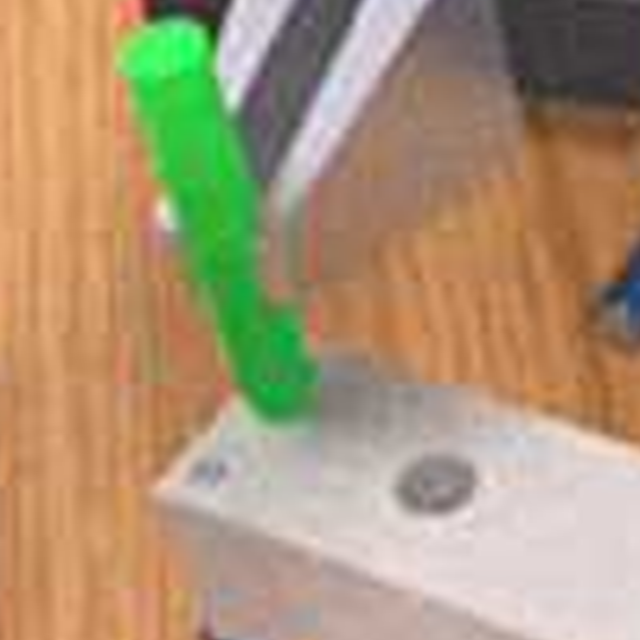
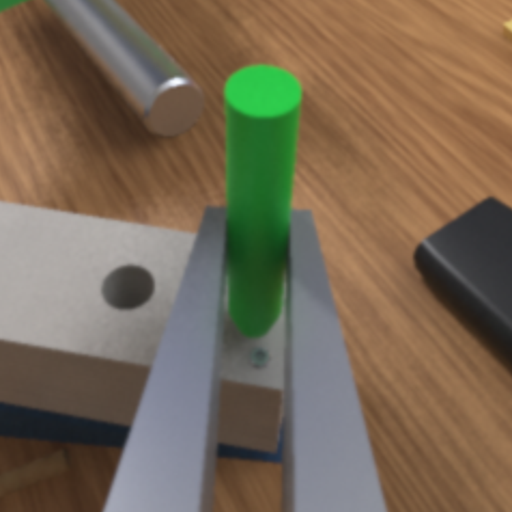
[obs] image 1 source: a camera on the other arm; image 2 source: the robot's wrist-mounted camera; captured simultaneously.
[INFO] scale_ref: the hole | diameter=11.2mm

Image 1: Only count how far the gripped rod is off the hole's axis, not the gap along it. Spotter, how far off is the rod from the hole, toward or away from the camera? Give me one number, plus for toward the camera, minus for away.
-22.4 mm

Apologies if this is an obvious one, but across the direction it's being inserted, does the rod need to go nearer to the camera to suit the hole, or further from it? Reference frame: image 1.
nearer

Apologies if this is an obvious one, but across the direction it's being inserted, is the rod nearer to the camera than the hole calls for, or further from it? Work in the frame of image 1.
further

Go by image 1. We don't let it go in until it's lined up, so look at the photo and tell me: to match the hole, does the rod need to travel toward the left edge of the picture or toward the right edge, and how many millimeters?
Toward the right edge, 16.7 mm

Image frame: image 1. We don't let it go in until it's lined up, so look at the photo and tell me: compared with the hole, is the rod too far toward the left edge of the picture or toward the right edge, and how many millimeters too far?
Toward the left edge, 16.7 mm

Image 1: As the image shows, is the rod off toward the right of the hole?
No
